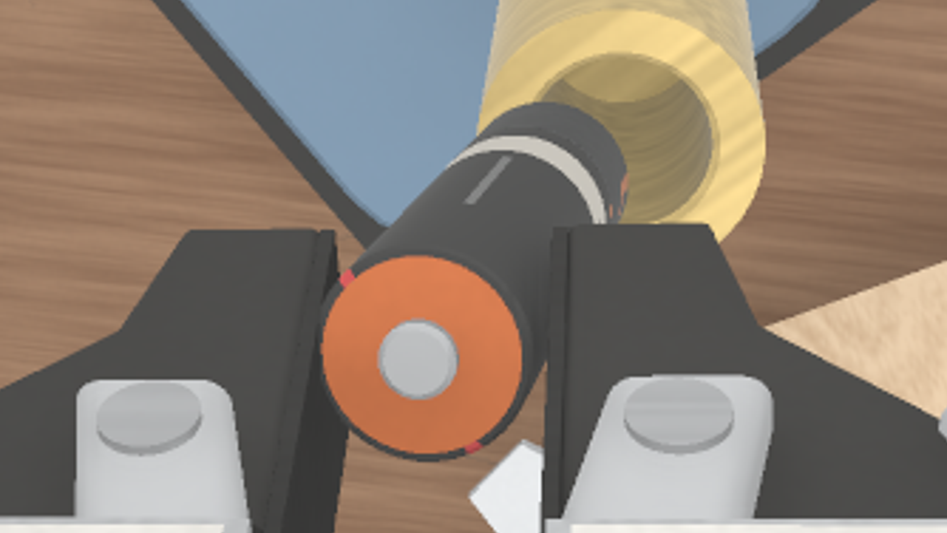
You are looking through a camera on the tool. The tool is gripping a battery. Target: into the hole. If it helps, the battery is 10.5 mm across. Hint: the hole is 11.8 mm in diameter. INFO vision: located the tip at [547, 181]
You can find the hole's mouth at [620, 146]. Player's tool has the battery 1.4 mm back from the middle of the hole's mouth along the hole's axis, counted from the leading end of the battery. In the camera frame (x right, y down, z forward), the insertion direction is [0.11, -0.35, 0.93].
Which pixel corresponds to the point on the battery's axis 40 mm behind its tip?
[436, 334]
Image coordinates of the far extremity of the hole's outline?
[615, 230]
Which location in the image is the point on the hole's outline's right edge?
[712, 151]
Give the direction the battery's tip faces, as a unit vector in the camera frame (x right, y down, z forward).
[0.22, -0.17, 0.96]
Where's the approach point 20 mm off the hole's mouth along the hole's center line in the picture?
[618, 272]
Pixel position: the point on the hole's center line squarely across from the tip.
[619, 154]
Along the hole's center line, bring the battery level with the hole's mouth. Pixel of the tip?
[547, 173]
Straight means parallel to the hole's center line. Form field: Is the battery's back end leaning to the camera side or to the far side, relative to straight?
The back end leans 11° to the camera side.
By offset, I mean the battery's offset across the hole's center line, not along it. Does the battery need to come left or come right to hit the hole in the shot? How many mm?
Right, 4.5 mm
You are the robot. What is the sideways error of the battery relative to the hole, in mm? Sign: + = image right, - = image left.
-4.5 mm
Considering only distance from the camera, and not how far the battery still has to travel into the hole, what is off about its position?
It is too far from the camera
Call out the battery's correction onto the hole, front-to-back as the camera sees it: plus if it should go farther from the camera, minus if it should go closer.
-2.1 mm
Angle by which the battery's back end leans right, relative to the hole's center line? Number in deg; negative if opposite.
-6
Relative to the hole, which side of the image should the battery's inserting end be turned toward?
Left
